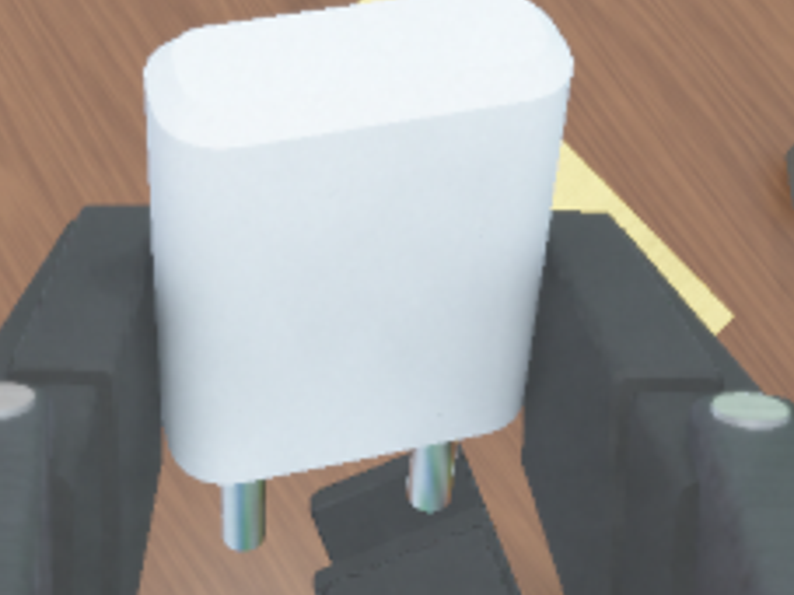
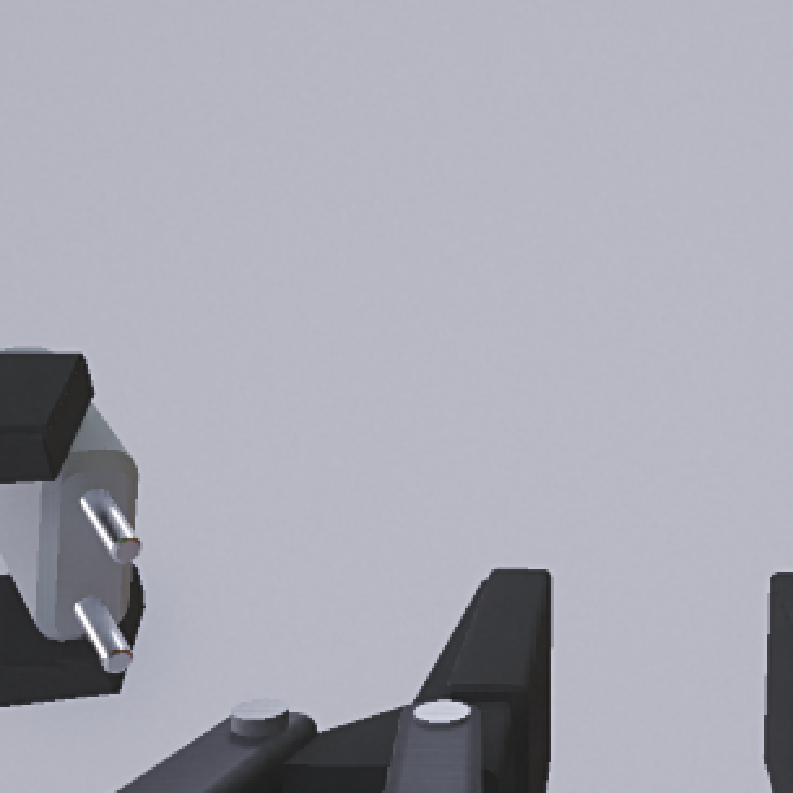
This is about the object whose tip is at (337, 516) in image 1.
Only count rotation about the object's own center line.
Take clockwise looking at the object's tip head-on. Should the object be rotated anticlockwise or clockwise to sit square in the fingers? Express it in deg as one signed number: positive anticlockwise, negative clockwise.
+15
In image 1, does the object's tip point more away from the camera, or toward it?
Away
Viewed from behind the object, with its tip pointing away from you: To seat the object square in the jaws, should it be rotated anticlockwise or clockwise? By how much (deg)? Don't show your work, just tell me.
15° clockwise
